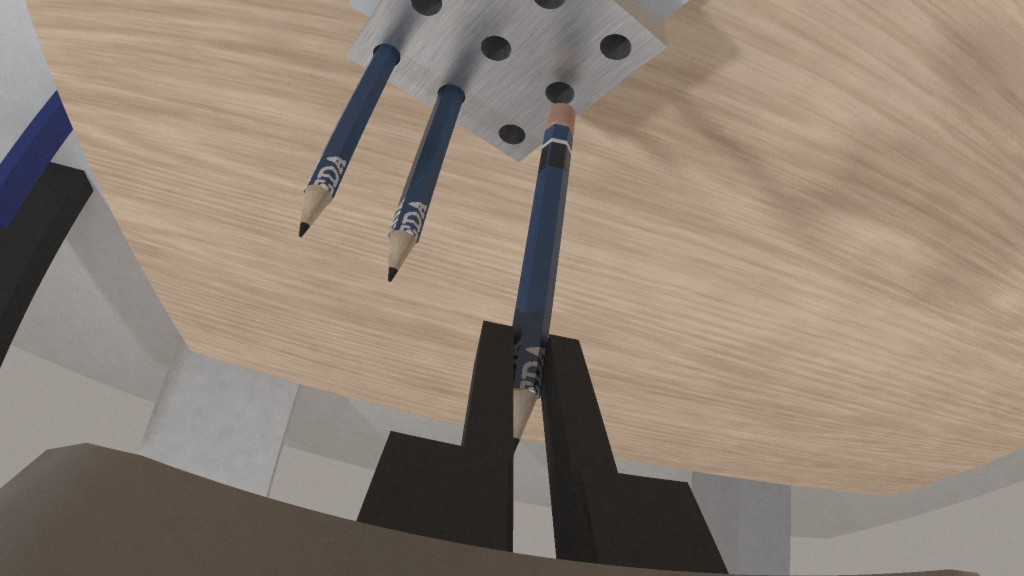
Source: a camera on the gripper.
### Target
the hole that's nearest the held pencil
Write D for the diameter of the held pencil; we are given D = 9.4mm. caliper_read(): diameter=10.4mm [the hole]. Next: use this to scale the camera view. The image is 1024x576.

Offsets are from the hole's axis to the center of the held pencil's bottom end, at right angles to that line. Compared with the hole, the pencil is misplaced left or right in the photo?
Right
